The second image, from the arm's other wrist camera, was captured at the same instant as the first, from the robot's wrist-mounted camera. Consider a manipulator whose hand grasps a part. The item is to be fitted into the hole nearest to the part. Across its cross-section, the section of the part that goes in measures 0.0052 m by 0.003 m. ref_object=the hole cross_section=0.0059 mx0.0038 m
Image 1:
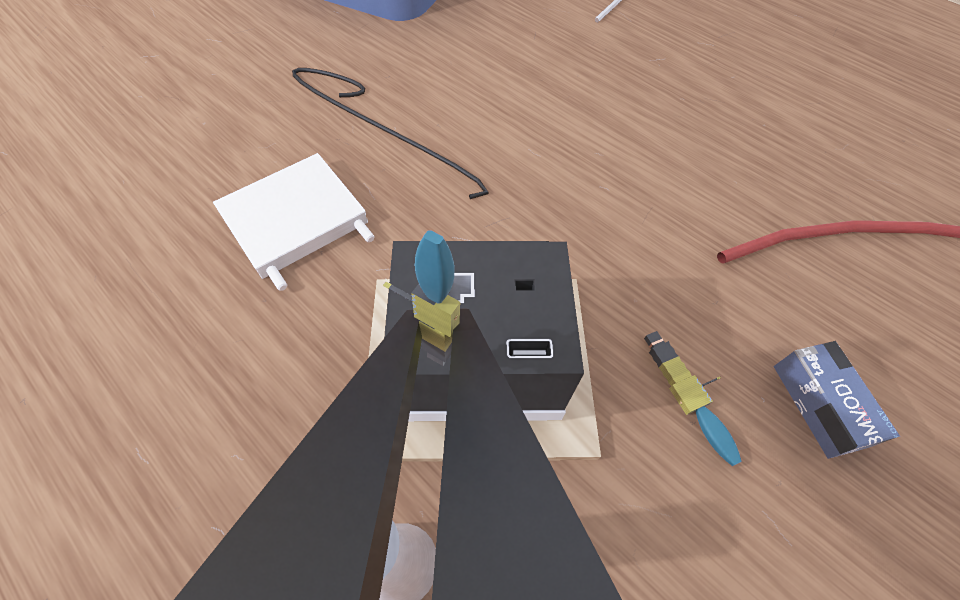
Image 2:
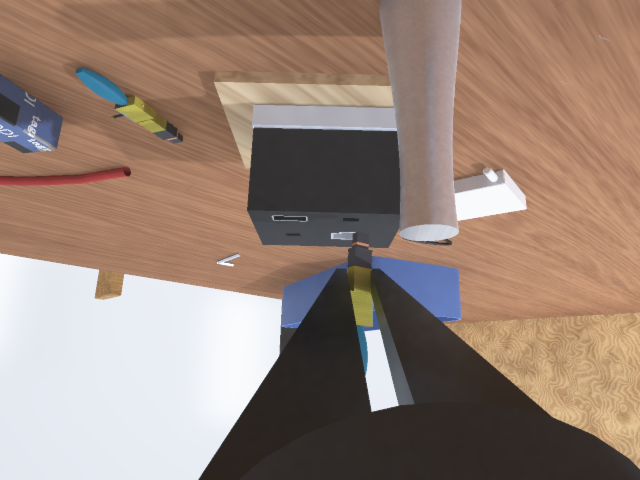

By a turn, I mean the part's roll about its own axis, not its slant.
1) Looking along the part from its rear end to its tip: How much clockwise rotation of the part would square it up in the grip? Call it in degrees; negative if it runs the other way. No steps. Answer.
-31
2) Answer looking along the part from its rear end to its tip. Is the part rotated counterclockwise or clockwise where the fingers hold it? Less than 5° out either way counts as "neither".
Clockwise
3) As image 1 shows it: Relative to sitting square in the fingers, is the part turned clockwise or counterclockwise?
Clockwise
